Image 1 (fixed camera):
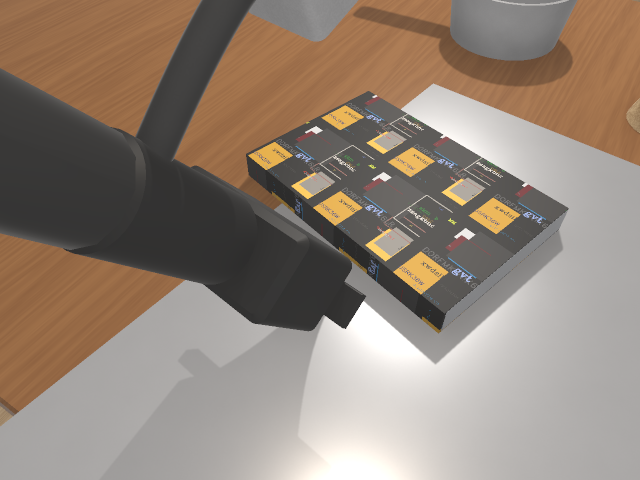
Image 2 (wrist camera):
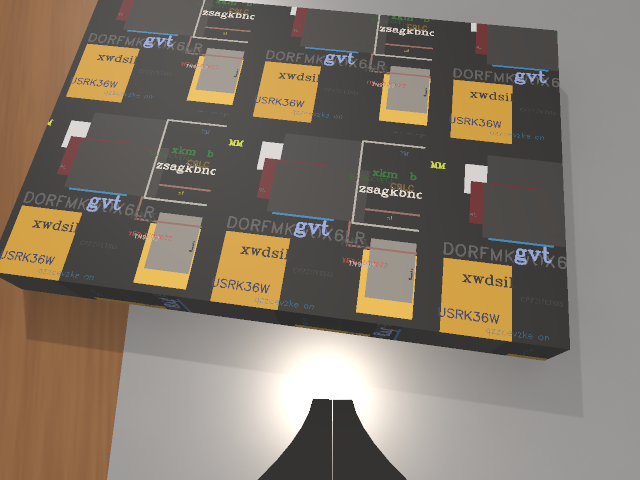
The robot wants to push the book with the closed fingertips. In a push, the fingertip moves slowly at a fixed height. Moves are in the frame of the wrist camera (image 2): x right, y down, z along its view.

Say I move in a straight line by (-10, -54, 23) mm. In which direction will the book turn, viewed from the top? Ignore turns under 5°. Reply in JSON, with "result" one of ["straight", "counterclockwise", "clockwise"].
{"result": "straight"}
